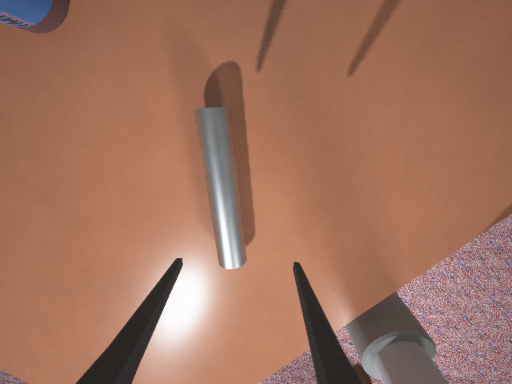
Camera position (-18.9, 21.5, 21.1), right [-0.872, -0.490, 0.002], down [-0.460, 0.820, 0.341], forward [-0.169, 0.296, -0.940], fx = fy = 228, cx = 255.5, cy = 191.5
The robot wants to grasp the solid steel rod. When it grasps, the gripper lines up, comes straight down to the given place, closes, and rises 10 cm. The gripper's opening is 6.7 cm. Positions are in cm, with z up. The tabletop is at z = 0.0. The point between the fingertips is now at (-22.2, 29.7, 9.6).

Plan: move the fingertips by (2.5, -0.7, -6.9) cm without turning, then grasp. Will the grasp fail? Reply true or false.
true

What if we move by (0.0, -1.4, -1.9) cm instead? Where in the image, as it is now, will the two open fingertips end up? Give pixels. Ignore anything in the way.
(199, 227) and (300, 231)

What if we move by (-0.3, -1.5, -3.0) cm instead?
(207, 221) and (301, 225)
